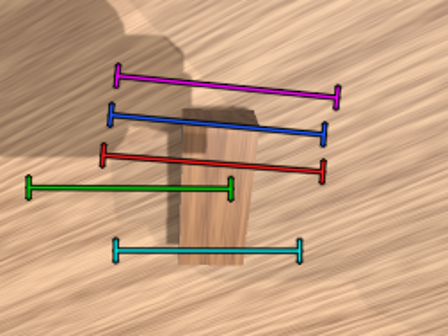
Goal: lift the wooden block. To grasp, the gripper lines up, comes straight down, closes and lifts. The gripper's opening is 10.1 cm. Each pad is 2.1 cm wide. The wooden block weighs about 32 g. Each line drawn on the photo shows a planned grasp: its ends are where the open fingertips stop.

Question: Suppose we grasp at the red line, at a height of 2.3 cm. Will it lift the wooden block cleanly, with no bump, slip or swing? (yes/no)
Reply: no
